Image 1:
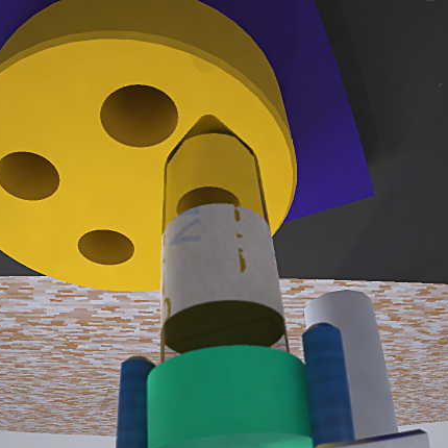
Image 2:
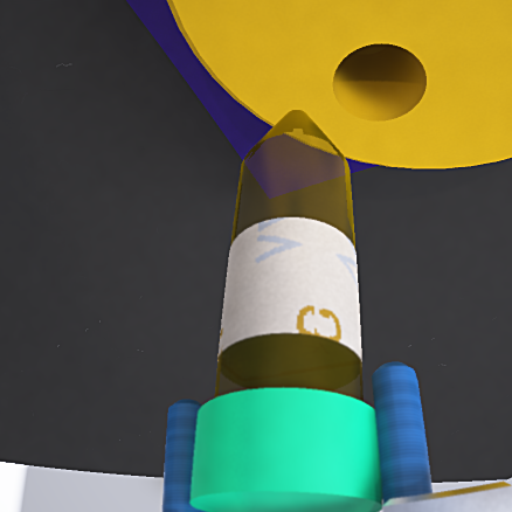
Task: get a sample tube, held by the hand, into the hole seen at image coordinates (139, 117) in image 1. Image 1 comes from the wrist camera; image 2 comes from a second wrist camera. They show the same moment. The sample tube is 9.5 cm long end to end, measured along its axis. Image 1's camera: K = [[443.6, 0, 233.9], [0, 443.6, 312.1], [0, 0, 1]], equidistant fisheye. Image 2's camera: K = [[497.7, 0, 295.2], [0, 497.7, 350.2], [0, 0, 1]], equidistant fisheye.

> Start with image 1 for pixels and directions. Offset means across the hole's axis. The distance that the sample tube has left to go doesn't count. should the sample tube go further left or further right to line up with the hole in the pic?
further left

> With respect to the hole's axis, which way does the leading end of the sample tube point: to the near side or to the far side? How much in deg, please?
far side, 1°

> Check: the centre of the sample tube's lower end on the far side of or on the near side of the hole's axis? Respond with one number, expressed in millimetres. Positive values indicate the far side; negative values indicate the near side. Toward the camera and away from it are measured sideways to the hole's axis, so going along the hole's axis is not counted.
-7.9

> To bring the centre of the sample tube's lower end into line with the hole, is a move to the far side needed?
yes

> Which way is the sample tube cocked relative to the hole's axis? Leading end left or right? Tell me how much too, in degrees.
left, 1°
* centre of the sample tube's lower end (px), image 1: (208, 122)
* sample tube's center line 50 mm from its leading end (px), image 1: (217, 252)
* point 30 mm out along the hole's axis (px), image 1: (129, 178)
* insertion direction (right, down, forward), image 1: [-0.05, -0.87, 0.49]
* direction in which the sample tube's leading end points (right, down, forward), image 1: [-0.08, -0.86, 0.50]
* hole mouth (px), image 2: (380, 84)
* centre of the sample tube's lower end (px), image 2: (296, 119)
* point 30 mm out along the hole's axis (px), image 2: (396, 151)
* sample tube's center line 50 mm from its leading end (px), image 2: (292, 272)
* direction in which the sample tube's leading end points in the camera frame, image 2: [0.02, -0.89, 0.46]
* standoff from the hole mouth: 11.9 mm
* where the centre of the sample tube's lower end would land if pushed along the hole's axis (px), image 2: (296, 95)
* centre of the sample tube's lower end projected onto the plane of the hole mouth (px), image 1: (207, 101)

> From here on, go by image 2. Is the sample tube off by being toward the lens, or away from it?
Away from the lens, 0.6 mm.

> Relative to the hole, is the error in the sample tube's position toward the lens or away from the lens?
Away from the lens
